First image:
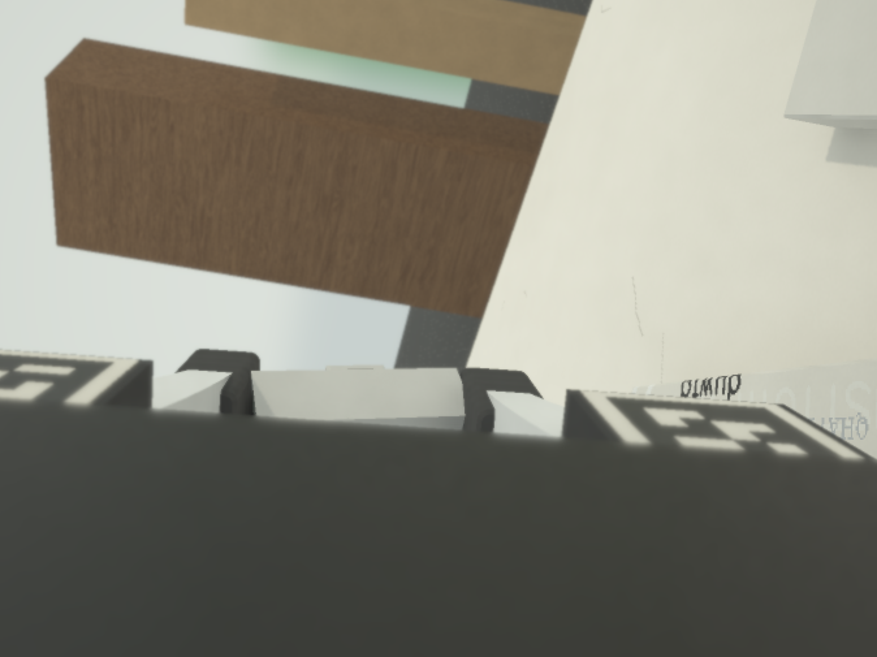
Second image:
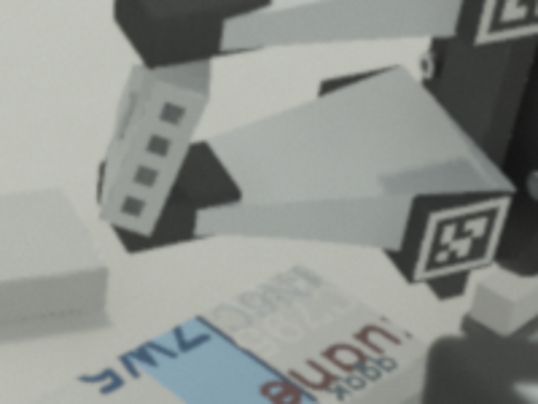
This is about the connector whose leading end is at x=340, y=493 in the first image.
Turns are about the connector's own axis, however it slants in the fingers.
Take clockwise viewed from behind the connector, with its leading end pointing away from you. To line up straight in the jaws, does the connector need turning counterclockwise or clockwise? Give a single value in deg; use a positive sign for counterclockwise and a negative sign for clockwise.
-14
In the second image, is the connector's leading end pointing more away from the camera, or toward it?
toward
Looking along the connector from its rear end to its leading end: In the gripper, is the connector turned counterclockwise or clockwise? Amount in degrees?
counterclockwise, 14 deg
